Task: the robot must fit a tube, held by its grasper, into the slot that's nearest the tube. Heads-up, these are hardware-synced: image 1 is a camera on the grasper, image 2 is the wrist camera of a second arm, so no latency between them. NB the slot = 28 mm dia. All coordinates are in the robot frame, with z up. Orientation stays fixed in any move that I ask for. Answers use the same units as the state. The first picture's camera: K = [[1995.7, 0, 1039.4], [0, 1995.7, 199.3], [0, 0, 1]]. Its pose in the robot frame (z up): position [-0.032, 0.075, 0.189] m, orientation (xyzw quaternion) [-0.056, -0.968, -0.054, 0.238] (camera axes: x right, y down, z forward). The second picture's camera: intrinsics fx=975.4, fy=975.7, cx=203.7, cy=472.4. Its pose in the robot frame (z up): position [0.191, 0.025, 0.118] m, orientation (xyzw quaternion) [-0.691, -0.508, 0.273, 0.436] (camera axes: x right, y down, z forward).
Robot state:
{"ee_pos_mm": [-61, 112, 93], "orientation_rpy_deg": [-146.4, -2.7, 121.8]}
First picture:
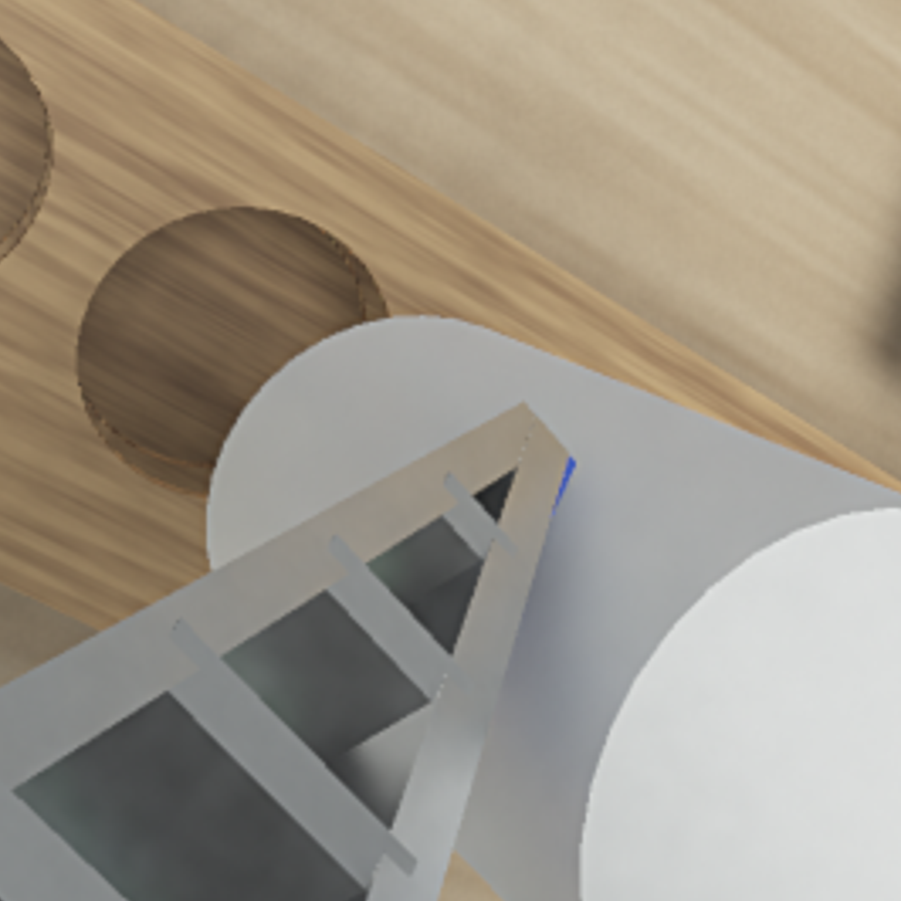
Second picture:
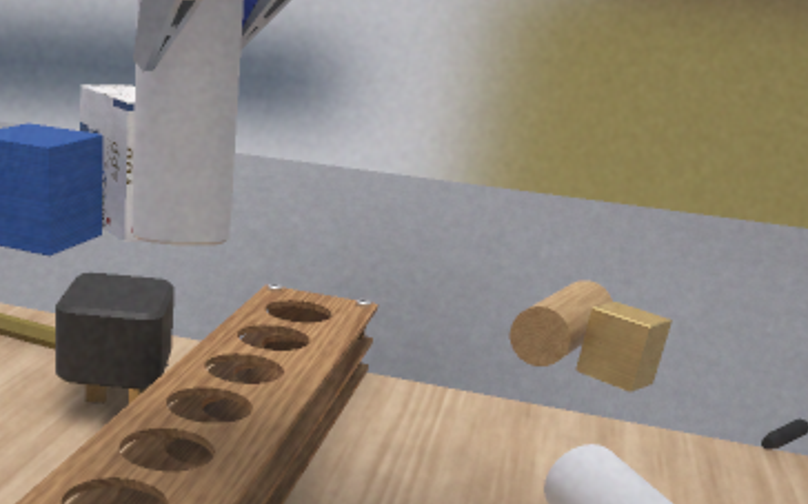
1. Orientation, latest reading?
[-146.4, -2.7, 121.8]
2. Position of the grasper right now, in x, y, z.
[-61, 112, 93]
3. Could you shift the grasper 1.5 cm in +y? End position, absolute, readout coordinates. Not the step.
[-61, 127, 93]
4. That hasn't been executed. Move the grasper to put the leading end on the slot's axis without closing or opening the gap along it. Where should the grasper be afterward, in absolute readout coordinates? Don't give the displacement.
[-57, 110, 93]
